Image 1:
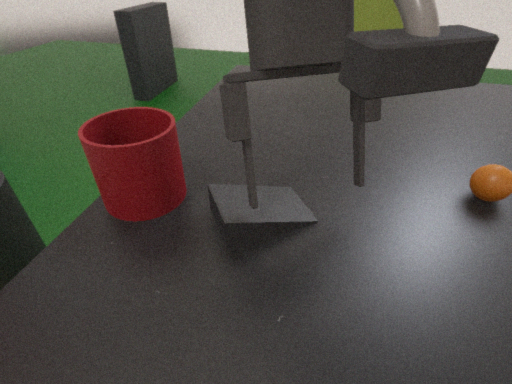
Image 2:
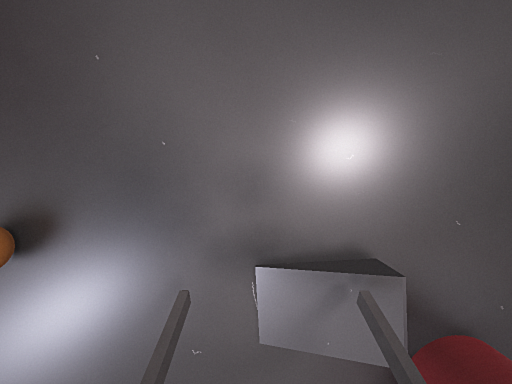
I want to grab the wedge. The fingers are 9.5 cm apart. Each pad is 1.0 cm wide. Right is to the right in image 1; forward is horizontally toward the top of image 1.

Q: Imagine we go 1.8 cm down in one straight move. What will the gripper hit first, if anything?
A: The wedge
